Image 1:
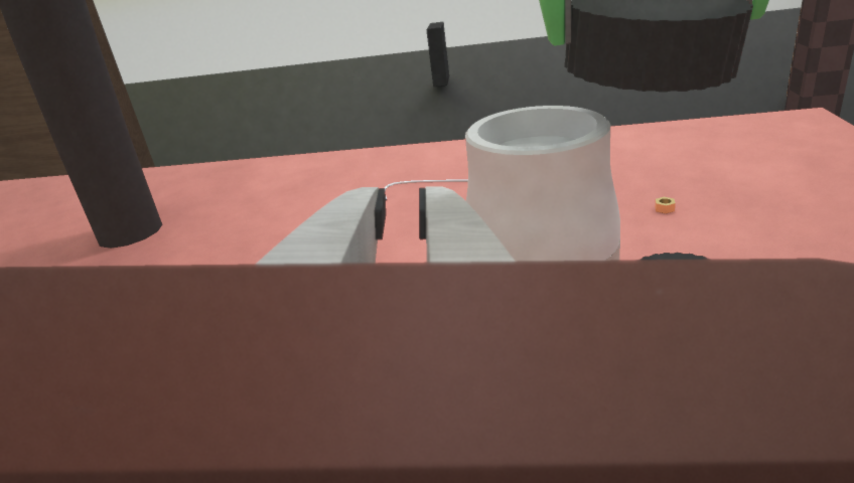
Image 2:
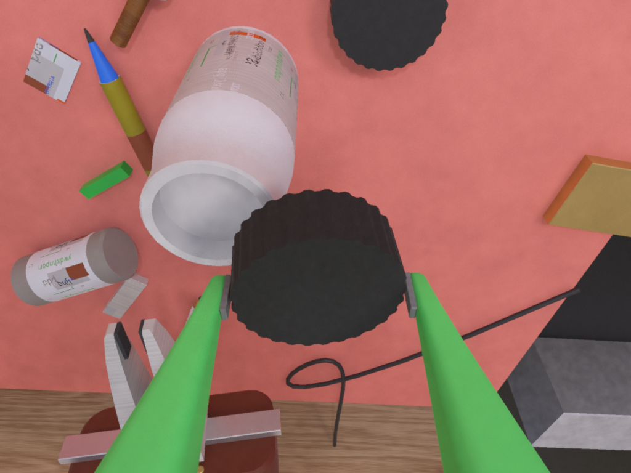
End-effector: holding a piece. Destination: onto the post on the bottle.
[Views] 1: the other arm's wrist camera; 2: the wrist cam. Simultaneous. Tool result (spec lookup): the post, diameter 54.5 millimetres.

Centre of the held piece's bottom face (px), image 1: [647, 66]
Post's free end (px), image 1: [536, 126]
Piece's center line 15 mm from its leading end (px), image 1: [654, 23]
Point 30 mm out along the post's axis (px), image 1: [532, 44]
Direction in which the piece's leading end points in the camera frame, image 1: [0.04, 0.85, 0.53]
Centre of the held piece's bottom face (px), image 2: [313, 250]
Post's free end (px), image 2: [210, 220]
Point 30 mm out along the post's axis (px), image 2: [195, 276]
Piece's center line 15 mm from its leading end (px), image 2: [317, 283]
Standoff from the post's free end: 17 mm
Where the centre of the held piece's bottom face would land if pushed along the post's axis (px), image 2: [313, 220]
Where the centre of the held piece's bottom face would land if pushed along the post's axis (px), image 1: [645, 113]
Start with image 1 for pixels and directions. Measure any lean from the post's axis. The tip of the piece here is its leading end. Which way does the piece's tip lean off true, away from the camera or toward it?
Away
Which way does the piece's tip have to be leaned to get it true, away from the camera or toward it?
Toward
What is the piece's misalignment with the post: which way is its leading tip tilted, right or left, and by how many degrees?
Left, 6 degrees
